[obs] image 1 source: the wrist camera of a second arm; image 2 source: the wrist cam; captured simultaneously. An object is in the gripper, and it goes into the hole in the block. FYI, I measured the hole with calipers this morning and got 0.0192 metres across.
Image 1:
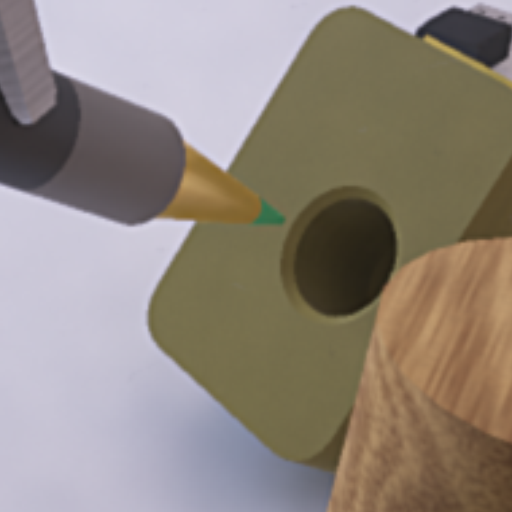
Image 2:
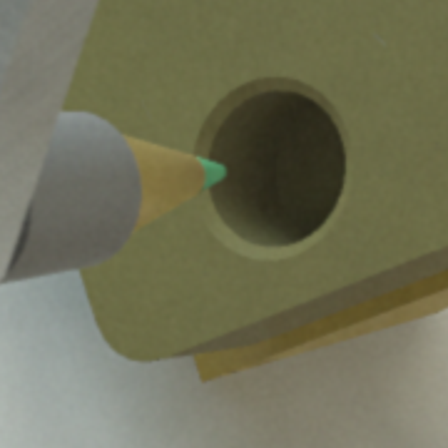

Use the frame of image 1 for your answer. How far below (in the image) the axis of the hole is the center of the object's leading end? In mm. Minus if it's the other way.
-1.1
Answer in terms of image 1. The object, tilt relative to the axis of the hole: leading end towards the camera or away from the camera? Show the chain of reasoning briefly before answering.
If it were straight, the object would be seen about 41° from end-on
It's seen about 38° from end-on
Its rear end leans 41 - 38 = 3° towards the camera, so its leading end points away from the camera
Answer: Away
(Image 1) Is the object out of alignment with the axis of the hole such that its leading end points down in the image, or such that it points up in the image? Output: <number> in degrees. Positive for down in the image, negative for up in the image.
-3
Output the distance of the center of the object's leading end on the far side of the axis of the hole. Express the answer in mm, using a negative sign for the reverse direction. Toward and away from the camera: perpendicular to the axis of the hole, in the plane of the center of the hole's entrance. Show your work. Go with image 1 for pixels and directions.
Image 1: leading end at (280, 220), hole at (338, 254)
Image 2: leading end at (219, 171), hole at (269, 169)
Let g be the gap along the axis, d the offset away from image 1's camera, and s the offset downward in image 1
s ≈ -1.1 mm
In image 1 it looks 9.7 mm out along the axis: 0.62 g + 0.78 d = 9.7
In image 2 it looks 0.4 mm across the axis (down is positive): -0.84 d + 0.54 s = 0.4
Solving: g = 17.1 mm, d = -1.2 mm
Answer: -1.2
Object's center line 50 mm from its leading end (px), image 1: (46, 134)
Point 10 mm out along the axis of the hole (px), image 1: (300, 237)
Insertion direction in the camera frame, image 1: [0.70, 0.30, 0.65]
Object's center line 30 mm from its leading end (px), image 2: (86, 189)
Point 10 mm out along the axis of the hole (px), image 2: (234, 168)
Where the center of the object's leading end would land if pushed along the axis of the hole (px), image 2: (281, 173)
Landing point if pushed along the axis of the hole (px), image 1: (347, 250)
